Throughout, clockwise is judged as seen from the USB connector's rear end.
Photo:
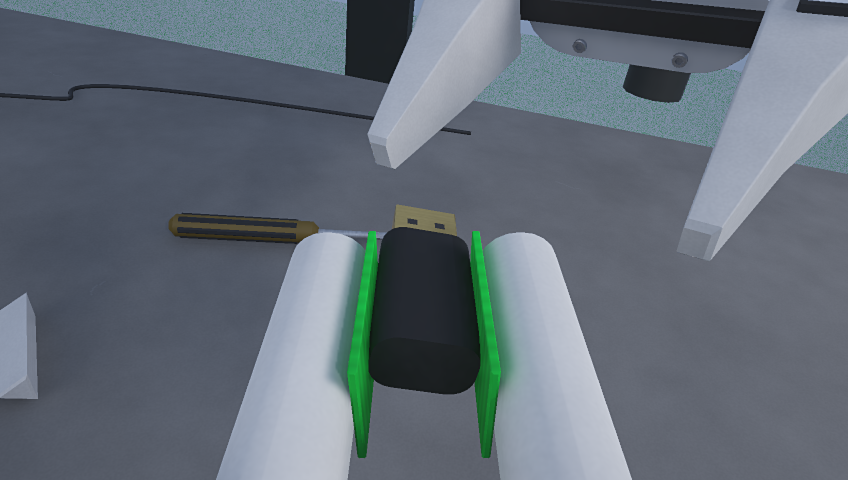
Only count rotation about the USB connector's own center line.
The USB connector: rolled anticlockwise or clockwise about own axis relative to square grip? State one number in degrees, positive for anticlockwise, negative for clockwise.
-11

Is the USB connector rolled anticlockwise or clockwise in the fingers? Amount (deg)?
Clockwise, 11°
